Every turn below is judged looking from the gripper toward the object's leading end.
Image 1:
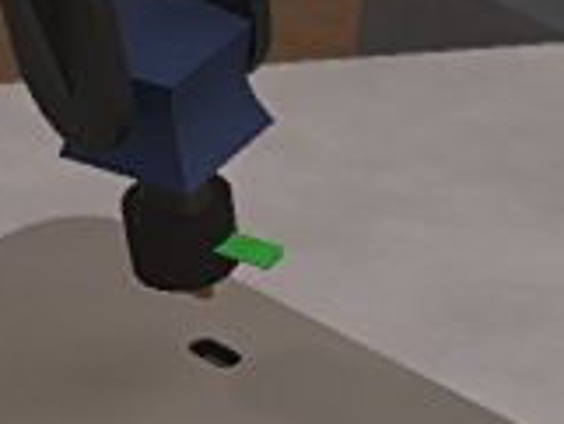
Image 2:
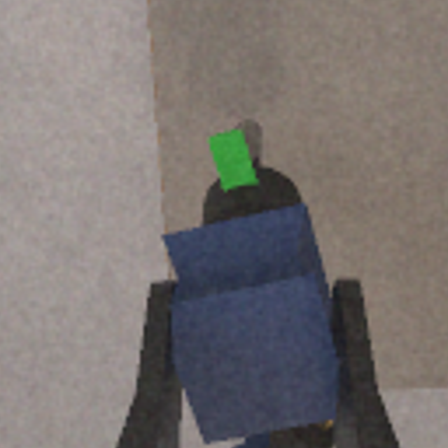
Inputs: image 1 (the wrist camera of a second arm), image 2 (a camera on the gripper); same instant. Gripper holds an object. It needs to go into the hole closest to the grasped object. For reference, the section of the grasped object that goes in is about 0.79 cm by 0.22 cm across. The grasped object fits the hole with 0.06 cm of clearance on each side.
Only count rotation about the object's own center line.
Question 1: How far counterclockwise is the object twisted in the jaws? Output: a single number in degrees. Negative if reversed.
14
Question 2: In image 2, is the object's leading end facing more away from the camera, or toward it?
Away
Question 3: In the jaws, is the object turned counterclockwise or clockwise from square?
Counterclockwise
